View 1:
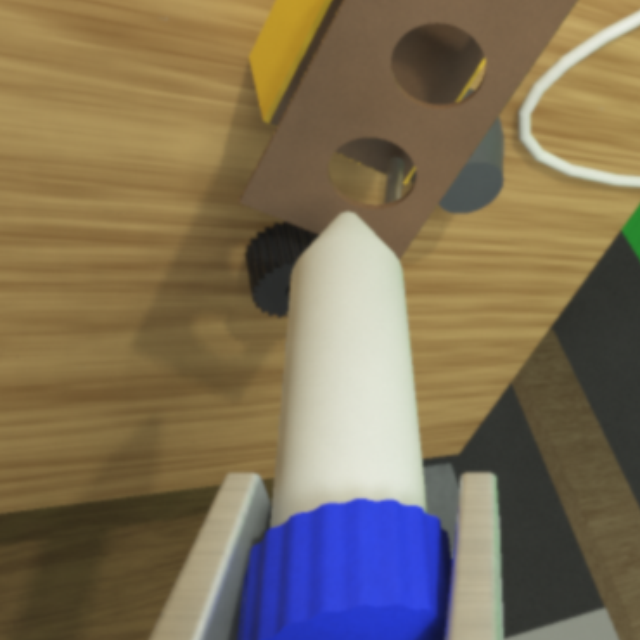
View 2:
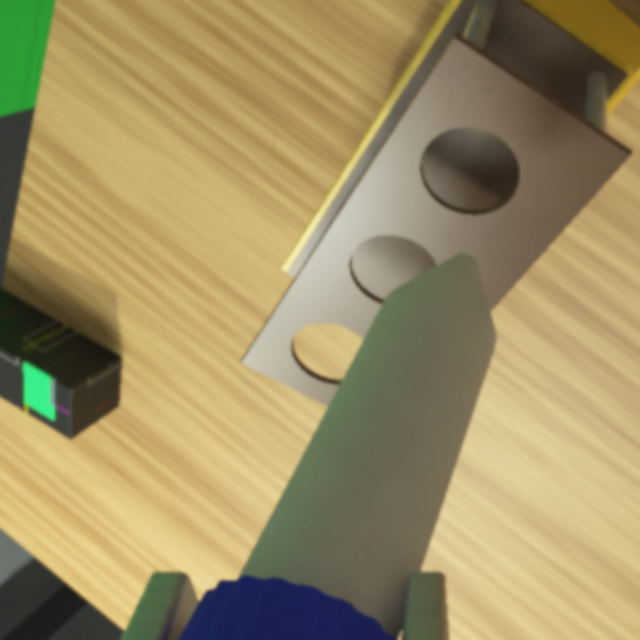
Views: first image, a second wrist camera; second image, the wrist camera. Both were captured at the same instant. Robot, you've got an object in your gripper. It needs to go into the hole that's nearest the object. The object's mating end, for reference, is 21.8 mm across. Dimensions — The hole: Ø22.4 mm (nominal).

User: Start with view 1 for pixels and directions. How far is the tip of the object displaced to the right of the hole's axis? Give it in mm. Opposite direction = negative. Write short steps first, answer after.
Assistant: Leading end at (347, 222), hole at (372, 174)
Gap along the axis ≈ 26.7 mm
Pushed straight in, it lands at (359, 157)
Its miss has a component of 15.7 px to the left
Scale that way ≈ 4.03 px/mm
Offset = 15.7 / 4.03 = 3.9 mm
=> -3.9

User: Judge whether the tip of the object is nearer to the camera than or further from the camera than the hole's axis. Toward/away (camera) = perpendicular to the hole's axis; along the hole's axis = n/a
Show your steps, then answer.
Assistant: View 1: leading end at (347, 222), hole at (372, 174)
View 2: leading end at (465, 264), hole at (469, 172)
Let g be the gap along the axis, d the offset away from view 1's camera, and s the offset to the right in view 1
s ≈ -3.9 mm
In view 1 it looks 11.3 mm out along the axis: 0.57 g + 0.82 d + 0.01 s = 11.3
In view 2 it looks 17.8 mm out along the axis: 0.52 g - 0.86 d - 0.02 s = 17.8
Solving: g = 26.5 mm, d = -4.6 mm
=> nearer

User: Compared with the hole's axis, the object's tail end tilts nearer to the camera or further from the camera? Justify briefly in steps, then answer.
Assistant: If it were straight, the object would be seen about 38° from end-on
It's seen about 36° from end-on
Its tail end leans 38 - 36 = 2° nearer to the camera, so its leading end points further from the camera
=> nearer

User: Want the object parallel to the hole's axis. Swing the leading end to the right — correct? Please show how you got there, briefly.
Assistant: Leading end at (347, 222)
50 mm back along its center line: (349, 396)
If it were straight, that would be at (314, 402)
The difference has a component of 33.6 px to the right
At about 6.08 px/mm, that's 33.6 / 6.08 = 5.5 mm
Its tail end leans asin(5.5 / 50) = 6° that way, so its leading end points to the left
=> yes
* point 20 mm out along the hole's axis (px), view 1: (365, 222)
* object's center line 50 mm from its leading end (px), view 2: (381, 459)
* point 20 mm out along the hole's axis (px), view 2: (456, 222)
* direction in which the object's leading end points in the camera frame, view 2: [0.22, -0.59, 0.78]
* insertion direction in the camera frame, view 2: [0.10, -0.59, 0.80]
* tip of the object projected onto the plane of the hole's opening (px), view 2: (481, 194)

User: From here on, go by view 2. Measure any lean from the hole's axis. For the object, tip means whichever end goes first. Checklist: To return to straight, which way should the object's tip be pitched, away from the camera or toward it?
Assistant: The tip should be pitched 2° away from the camera.

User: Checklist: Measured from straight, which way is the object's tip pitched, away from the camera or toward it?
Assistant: The tip is pitched 2° toward the camera.
